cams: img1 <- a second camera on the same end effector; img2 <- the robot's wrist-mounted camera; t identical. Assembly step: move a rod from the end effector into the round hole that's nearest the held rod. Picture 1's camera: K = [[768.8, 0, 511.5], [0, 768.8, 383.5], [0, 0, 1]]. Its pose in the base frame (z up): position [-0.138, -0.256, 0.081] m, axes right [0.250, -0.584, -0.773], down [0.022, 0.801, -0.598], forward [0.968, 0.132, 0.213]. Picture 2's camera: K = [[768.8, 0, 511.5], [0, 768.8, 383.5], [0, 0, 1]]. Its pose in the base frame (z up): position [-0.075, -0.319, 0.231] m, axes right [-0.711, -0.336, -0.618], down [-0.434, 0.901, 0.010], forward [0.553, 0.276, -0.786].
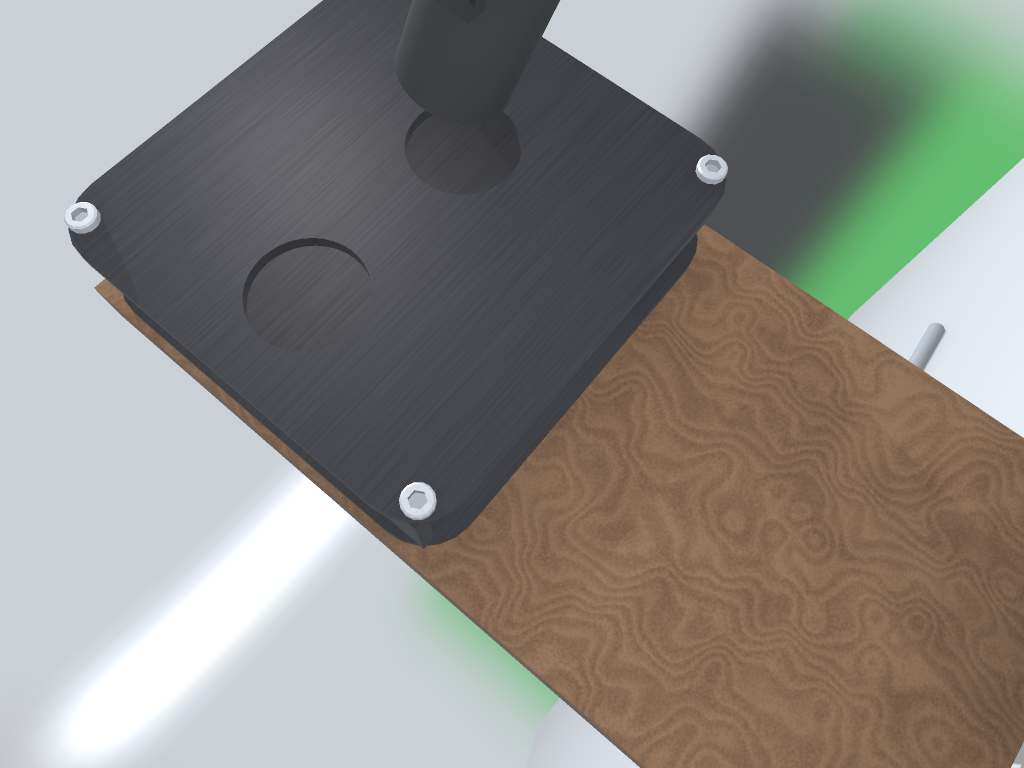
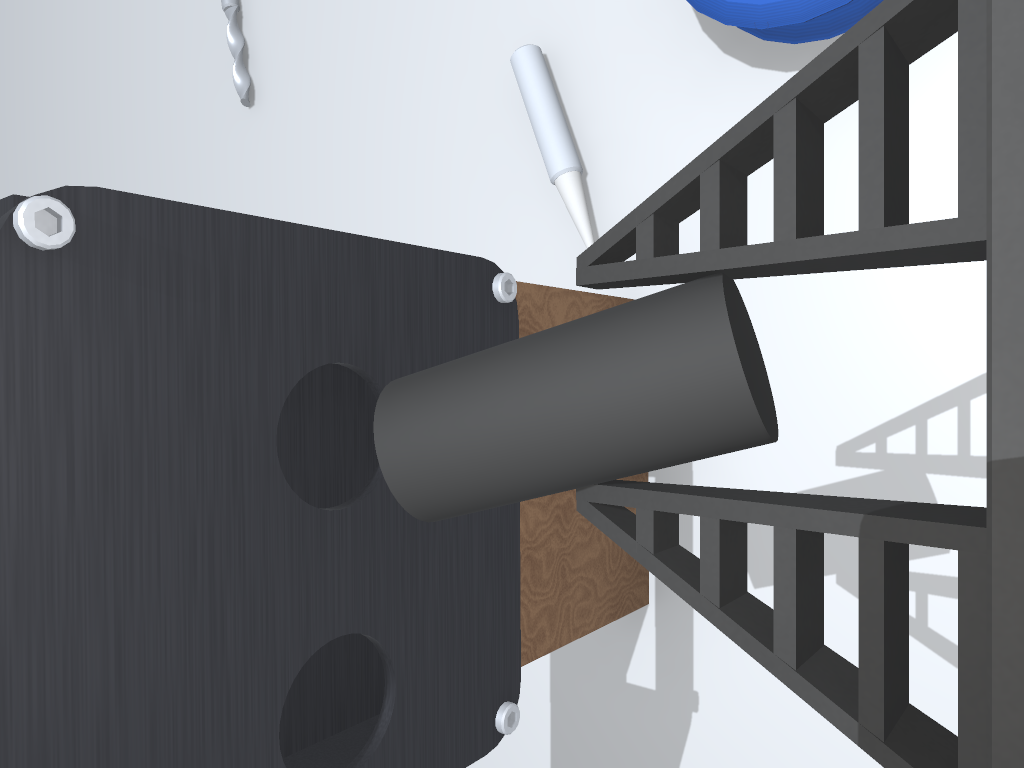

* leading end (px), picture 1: [453, 77]
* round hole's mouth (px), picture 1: [463, 145]
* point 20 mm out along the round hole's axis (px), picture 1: [459, 71]
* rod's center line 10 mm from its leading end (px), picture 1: [471, 33]
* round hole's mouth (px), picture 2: [339, 436]
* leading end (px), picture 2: [419, 448]
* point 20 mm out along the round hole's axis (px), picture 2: [429, 442]
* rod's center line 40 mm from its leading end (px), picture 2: [686, 373]
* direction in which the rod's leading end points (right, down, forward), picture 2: [-0.87, 0.27, 0.41]
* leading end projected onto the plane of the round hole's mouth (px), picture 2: [335, 442]
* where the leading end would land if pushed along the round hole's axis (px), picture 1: [457, 146]

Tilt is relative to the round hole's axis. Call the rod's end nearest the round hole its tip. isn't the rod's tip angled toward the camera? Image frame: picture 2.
yes

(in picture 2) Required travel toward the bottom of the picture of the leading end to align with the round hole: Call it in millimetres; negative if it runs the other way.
-1

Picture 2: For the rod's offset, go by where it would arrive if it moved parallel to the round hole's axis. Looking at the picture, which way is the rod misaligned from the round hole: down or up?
Down

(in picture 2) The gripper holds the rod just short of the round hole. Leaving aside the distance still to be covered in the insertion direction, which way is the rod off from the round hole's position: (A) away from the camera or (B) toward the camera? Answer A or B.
B

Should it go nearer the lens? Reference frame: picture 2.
No

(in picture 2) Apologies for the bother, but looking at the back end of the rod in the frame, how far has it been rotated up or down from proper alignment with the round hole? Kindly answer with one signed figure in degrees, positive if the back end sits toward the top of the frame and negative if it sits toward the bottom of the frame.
+17°

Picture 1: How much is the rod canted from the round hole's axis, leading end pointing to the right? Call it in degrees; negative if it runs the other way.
-20

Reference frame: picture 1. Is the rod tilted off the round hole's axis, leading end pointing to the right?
no
